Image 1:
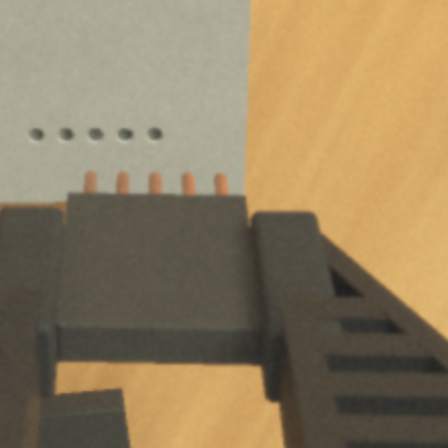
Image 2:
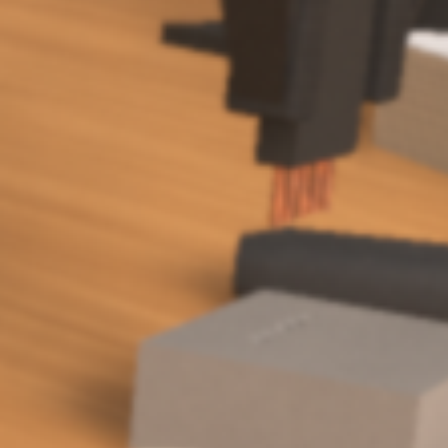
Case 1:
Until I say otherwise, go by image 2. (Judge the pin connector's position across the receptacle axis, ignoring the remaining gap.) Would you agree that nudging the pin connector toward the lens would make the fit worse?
Yes
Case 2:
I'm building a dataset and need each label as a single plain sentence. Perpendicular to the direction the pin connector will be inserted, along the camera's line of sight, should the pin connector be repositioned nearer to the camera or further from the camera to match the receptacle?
It should be repositioned further from the camera.
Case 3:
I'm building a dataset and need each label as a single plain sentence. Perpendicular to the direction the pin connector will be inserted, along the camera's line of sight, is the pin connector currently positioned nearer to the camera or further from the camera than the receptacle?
It is positioned nearer to the camera.
